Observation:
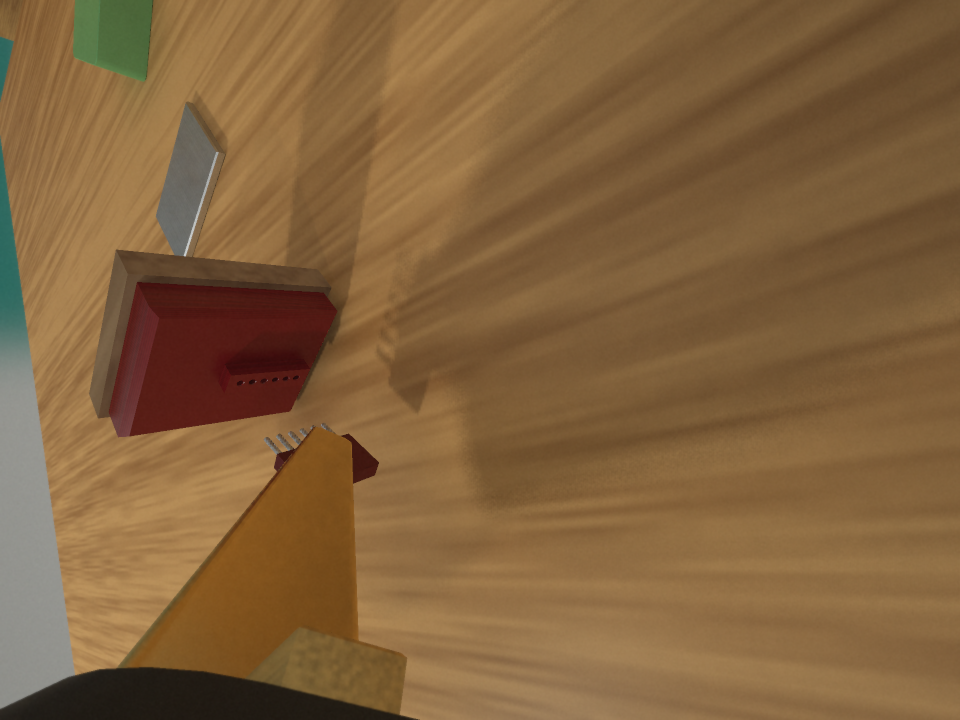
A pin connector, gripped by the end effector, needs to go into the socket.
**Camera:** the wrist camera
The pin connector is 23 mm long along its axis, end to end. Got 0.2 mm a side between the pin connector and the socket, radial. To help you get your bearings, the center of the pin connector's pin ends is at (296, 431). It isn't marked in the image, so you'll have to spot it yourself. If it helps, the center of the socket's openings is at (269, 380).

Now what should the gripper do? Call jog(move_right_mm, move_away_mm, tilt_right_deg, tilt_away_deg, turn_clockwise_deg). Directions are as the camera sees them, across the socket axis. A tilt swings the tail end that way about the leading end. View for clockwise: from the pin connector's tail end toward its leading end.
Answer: jog(0.9, 2.6, -9, 9, 1)
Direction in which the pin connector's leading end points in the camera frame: [-0.73, -0.50, 0.48]
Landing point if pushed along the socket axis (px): (264, 377)
